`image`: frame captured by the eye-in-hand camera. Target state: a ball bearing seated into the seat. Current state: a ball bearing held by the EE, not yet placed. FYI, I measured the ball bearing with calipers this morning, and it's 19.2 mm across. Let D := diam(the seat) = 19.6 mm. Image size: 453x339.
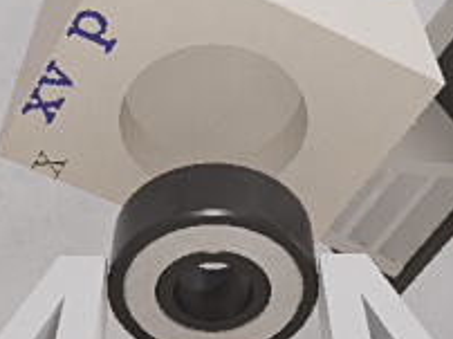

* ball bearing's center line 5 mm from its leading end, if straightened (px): [213, 282]
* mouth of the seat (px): [213, 123]
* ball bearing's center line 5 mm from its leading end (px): [213, 282]
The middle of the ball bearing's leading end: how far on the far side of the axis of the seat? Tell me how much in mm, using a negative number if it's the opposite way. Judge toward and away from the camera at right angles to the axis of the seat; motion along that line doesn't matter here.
6.1
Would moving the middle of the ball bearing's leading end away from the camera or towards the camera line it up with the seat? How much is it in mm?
towards, 6.1 mm
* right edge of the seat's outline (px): [307, 122]
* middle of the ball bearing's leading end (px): [213, 240]
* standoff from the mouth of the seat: 9.9 mm
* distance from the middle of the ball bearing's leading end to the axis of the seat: 6.1 mm
